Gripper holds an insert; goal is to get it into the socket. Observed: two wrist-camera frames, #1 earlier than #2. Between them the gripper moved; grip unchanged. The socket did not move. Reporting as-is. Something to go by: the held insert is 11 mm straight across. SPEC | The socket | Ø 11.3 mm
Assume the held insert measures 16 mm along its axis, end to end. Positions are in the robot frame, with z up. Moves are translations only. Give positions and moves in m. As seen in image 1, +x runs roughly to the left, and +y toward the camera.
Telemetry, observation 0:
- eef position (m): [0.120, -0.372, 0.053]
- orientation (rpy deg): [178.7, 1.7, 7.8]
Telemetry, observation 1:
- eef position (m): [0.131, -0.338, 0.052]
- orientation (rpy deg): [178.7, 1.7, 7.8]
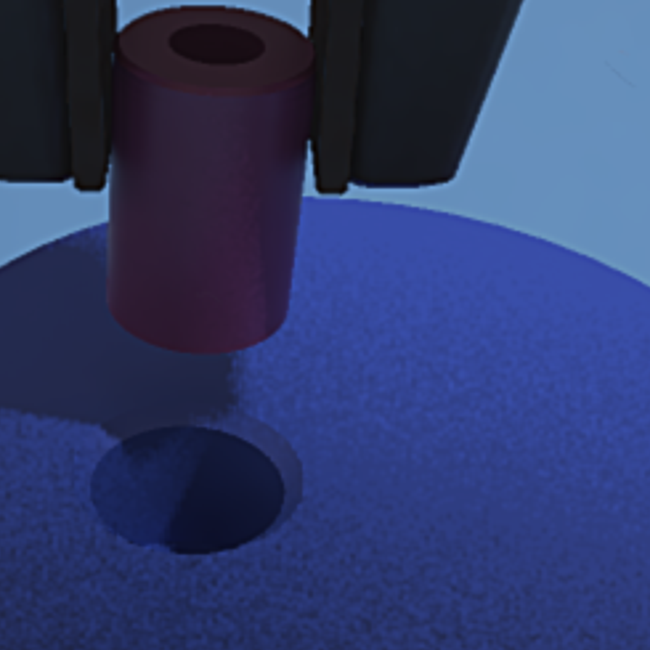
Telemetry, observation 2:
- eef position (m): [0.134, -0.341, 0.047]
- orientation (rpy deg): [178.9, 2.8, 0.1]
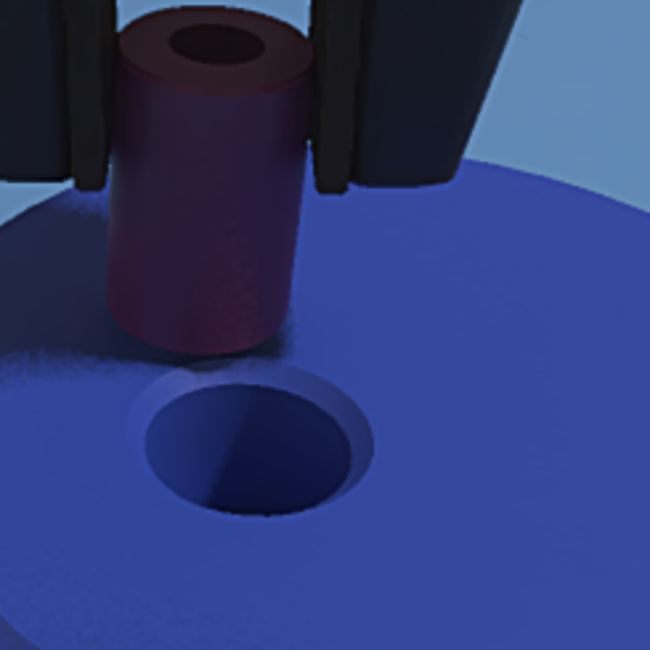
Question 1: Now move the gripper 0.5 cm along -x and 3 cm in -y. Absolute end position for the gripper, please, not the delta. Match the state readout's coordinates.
[0.129, -0.371, 0.047]
